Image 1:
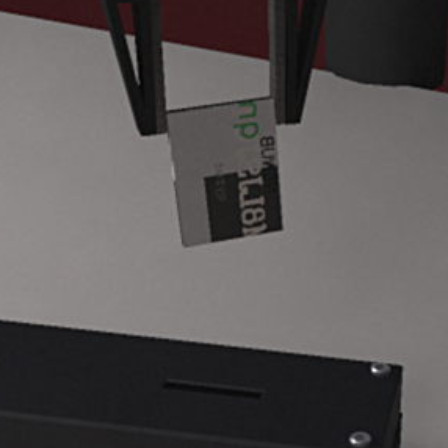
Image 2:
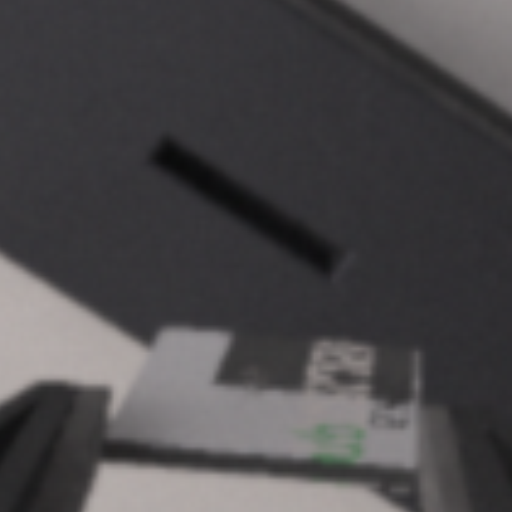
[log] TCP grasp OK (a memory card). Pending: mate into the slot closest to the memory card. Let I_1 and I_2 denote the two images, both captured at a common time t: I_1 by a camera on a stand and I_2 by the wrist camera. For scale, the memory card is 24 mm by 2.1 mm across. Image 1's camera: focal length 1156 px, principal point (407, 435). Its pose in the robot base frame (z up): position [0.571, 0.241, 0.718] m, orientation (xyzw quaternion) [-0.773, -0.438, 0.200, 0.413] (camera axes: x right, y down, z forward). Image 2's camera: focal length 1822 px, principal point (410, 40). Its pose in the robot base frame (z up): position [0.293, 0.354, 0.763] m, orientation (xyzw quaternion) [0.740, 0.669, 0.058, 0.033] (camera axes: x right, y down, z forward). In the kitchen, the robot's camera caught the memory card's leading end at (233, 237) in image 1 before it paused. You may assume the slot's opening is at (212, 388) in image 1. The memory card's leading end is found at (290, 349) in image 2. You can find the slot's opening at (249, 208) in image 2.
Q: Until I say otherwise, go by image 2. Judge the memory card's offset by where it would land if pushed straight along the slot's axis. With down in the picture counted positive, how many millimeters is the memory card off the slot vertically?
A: 3.8 mm
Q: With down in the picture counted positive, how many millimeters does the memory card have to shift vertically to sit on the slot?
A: -3.8 mm
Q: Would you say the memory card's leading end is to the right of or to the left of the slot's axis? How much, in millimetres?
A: 5.7 mm right
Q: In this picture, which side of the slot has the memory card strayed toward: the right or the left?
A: It has strayed toward the right.
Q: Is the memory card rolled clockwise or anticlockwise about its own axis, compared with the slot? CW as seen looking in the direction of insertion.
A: Anticlockwise
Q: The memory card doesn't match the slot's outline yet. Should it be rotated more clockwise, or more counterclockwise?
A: It should be rotated more clockwise.
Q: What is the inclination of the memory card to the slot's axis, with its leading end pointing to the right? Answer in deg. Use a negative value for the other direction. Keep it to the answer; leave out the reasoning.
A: 3
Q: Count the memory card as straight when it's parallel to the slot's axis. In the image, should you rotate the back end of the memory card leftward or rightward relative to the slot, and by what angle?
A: Rightward, 3°
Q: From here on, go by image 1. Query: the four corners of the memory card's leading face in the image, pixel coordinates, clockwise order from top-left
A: (182, 244), (281, 227), (283, 230), (184, 248)
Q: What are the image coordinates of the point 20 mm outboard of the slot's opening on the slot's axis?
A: (209, 321)
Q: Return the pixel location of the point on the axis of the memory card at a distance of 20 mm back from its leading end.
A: (225, 156)
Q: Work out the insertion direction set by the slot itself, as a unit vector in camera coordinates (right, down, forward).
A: [-0.05, 0.81, 0.58]
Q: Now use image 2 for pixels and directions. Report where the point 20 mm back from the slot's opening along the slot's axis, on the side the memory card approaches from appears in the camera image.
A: (241, 249)
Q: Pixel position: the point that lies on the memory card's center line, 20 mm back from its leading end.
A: (271, 415)
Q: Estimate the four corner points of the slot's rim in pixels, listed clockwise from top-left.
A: (166, 137), (348, 255), (331, 279), (150, 161)
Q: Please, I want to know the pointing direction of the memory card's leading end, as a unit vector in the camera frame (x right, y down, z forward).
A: [0.01, -0.11, 0.99]
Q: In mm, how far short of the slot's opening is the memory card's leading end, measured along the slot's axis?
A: 43.4 mm
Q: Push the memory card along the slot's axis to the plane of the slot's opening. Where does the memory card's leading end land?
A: (299, 240)
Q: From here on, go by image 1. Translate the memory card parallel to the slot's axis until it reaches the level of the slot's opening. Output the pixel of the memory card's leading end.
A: (239, 391)
